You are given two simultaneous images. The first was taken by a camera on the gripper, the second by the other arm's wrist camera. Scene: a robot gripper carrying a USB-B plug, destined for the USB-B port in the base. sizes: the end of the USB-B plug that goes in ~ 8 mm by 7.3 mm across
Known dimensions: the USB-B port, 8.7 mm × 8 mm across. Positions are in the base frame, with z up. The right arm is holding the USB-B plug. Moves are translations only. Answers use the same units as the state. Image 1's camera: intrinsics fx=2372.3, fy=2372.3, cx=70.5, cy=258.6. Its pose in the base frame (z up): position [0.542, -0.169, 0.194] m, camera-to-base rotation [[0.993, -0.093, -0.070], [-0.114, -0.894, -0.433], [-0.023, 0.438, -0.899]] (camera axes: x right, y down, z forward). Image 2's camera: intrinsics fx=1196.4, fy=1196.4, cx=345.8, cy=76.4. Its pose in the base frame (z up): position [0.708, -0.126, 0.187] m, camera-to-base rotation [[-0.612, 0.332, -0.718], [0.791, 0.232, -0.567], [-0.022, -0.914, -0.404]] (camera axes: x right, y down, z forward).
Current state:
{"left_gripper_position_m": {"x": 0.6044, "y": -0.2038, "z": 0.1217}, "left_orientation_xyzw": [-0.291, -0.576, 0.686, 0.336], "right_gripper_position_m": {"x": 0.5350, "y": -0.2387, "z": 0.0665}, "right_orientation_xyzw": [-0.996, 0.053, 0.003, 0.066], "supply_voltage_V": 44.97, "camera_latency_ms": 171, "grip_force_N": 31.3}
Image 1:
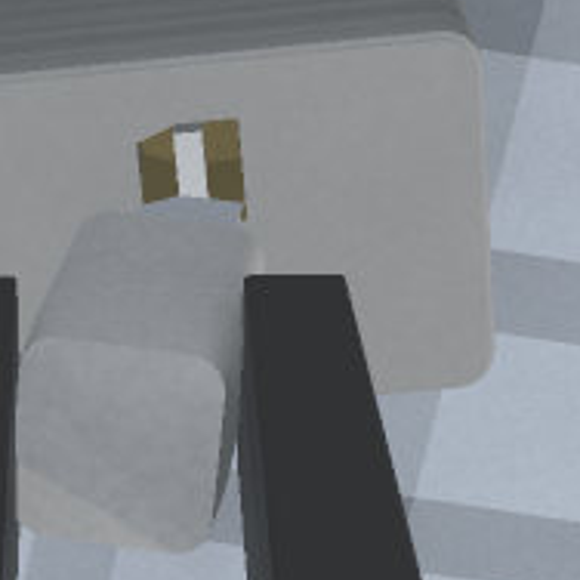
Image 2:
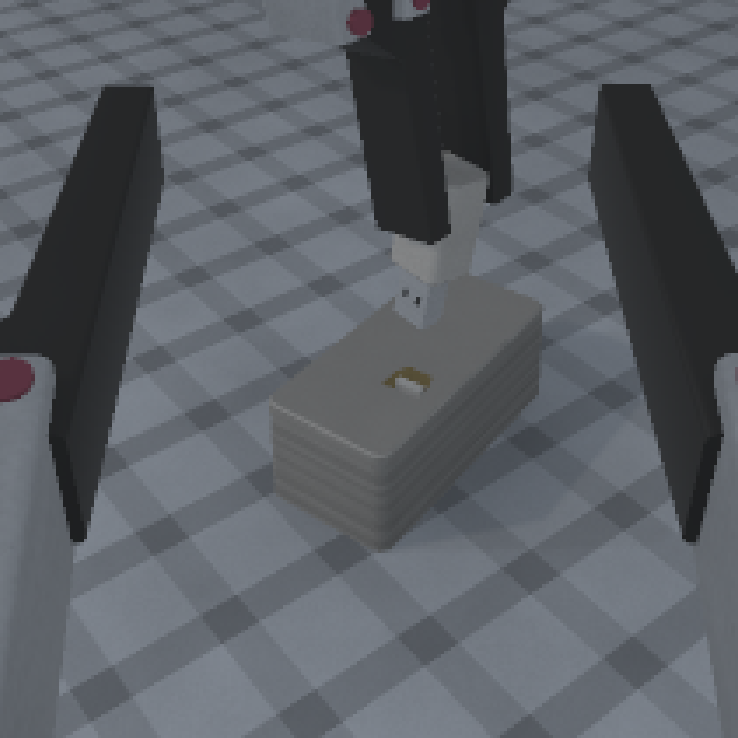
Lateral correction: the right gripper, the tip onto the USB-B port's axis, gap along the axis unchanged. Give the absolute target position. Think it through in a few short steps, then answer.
Now at {"x": 0.5350, "y": -0.2387, "z": 0.0665}
Move by {"x": 0.0006, "y": -0.0019, "z": 0.0000}
x: 0.5350 + 0.0006 = 0.5356
y: -0.2387 - 0.0019 = -0.2406
z: 0.0665 + 0.0000 = 0.0665
=> {"x": 0.5356, "y": -0.2406, "z": 0.0665}
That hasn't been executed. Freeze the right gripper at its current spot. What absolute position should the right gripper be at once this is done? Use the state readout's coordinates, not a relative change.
{"x": 0.5350, "y": -0.2387, "z": 0.0665}
